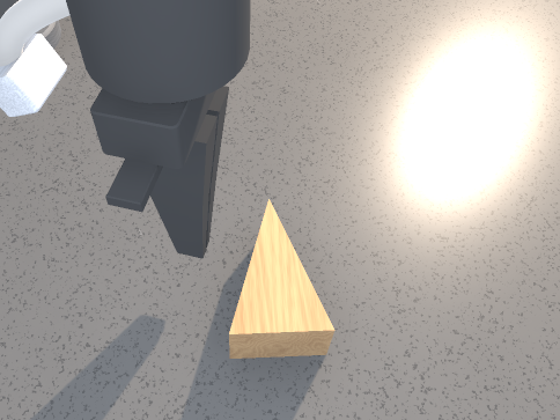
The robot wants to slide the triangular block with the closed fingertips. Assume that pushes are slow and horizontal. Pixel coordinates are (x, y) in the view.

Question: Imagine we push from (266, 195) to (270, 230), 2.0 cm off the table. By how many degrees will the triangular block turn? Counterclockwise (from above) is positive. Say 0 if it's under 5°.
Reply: 0
